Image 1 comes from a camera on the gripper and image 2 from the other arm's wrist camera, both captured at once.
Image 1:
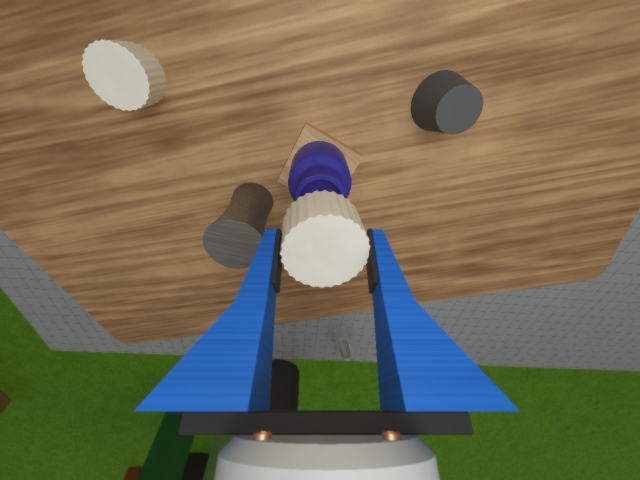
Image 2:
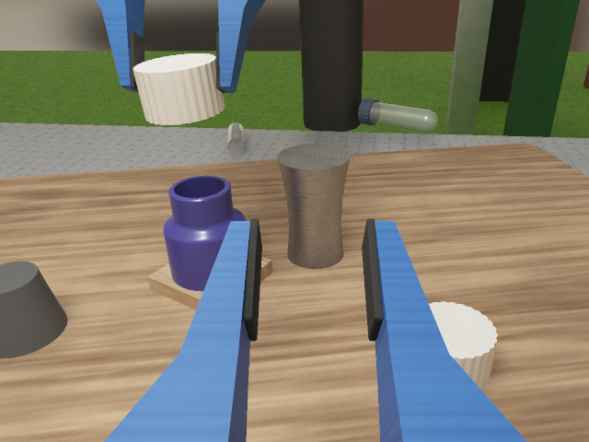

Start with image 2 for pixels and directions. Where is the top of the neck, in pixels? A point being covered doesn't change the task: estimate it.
(199, 187)
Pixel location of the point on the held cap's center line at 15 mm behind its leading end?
(179, 81)
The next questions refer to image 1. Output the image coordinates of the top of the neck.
(320, 199)
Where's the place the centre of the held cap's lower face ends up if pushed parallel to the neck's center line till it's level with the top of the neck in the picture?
(319, 189)
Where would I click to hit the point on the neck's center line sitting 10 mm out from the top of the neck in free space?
(320, 206)
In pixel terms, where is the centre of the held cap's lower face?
(321, 225)
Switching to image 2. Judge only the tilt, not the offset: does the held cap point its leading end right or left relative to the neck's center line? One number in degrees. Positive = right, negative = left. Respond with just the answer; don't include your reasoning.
4
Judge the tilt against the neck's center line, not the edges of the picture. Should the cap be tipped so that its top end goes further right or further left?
right
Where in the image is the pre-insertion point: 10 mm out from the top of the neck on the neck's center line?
(197, 170)
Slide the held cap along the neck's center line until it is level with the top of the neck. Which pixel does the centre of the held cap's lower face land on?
(197, 192)
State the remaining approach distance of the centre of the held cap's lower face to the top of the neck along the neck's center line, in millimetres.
43.5 mm
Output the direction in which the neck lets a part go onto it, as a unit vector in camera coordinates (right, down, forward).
[0.02, 0.88, 0.48]
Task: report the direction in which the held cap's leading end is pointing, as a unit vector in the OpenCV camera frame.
[0.09, 0.86, 0.50]
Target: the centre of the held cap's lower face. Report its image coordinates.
(185, 111)
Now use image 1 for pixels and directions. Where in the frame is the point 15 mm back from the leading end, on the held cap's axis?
(324, 242)
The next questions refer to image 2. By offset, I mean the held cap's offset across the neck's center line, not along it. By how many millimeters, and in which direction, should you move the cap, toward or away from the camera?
7.0 mm away from the camera
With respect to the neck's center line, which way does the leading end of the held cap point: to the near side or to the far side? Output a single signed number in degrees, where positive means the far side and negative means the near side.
1
